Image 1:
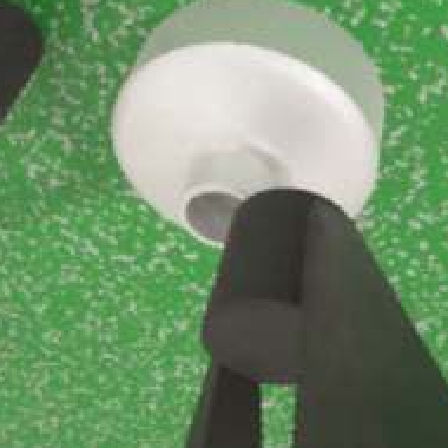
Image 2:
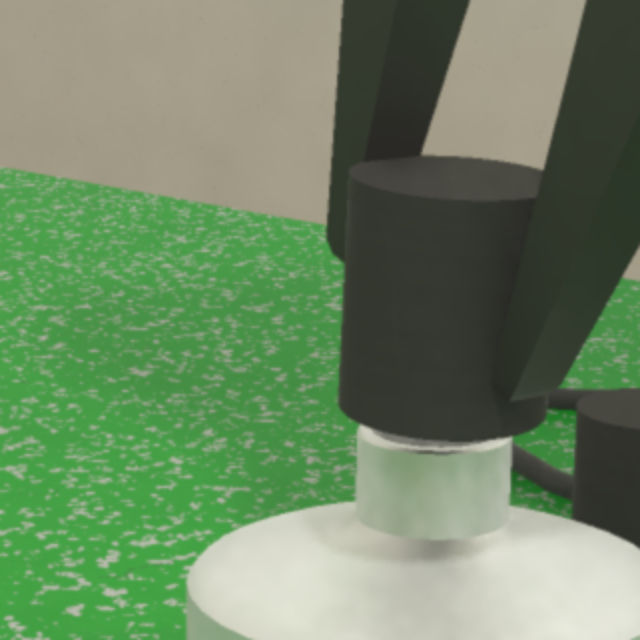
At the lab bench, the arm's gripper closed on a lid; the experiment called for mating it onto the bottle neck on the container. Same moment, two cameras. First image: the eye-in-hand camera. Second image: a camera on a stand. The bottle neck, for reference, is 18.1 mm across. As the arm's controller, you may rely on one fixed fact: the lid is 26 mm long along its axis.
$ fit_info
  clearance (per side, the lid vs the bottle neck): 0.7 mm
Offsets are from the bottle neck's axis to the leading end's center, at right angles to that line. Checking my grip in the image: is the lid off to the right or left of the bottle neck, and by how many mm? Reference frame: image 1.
Right, 14 mm
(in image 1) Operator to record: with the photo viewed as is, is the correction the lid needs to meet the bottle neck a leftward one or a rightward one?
Leftward
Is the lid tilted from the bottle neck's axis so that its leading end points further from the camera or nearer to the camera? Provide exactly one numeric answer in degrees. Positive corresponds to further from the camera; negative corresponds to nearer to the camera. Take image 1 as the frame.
2
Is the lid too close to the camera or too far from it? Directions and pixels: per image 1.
Too close
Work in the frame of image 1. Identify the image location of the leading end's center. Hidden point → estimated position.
(293, 233)
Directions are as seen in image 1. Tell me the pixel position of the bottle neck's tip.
(221, 218)
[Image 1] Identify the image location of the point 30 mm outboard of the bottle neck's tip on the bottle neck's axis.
(182, 342)
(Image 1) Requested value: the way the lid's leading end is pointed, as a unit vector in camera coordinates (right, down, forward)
[0.21, -0.54, 0.82]
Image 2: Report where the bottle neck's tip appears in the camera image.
(434, 429)
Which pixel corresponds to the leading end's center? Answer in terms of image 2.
(442, 409)
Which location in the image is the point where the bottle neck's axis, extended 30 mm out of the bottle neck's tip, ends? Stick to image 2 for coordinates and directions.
(442, 174)
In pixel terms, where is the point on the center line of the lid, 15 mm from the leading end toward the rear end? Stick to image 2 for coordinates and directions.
(450, 276)
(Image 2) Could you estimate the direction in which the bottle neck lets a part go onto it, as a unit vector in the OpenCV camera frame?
[-0.03, 0.97, 0.24]
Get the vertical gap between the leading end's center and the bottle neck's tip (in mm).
7
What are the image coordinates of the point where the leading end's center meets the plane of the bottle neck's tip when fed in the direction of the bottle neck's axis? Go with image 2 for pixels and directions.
(440, 470)
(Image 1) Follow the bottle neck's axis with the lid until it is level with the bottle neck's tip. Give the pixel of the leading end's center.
(299, 206)
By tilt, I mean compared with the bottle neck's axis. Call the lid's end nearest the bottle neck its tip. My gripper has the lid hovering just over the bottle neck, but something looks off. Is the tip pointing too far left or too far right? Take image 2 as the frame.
Too far left.
